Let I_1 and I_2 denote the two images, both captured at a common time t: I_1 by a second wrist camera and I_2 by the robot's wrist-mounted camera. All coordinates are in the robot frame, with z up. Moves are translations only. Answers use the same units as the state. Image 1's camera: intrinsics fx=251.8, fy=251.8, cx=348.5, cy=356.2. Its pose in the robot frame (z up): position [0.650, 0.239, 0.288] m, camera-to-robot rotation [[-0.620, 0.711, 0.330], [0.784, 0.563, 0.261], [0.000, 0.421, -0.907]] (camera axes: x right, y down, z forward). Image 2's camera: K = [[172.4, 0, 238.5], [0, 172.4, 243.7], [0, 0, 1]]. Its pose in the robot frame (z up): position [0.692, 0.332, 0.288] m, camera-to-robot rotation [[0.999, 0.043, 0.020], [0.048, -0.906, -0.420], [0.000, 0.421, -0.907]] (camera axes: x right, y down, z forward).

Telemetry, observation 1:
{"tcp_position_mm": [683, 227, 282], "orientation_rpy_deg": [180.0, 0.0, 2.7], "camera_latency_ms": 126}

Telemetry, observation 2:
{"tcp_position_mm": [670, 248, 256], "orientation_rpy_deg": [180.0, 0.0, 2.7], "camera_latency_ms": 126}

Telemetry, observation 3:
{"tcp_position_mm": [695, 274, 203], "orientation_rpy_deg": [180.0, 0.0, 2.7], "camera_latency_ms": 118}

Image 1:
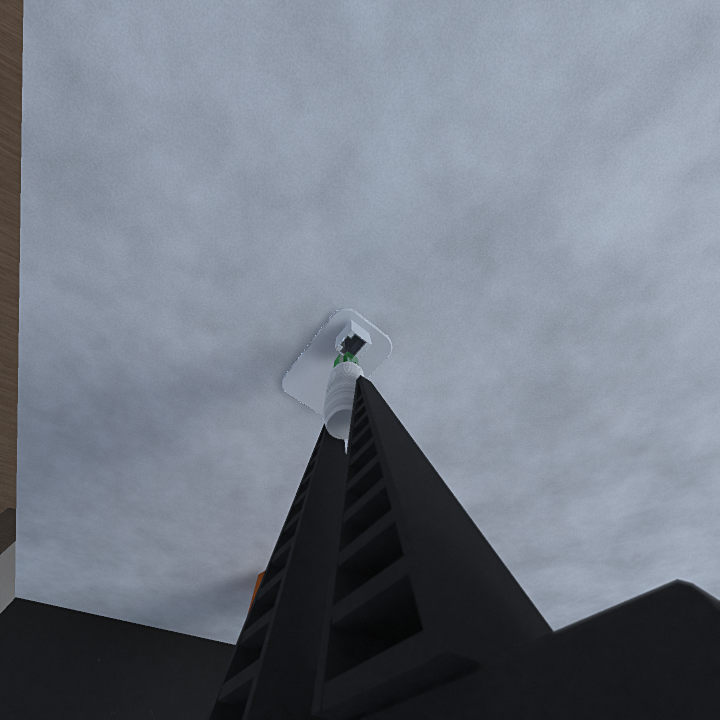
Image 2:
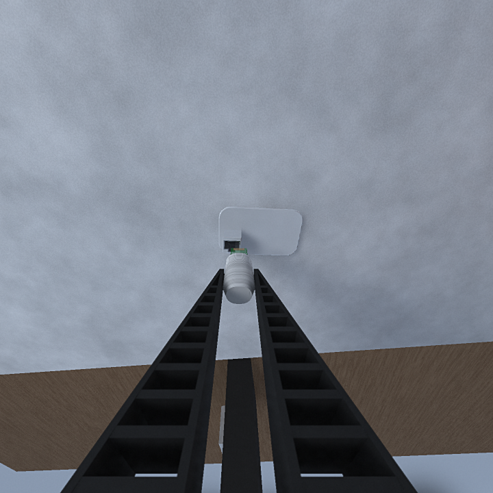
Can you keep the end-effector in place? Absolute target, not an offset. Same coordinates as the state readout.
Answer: [695, 274, 203]
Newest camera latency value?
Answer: 118 ms
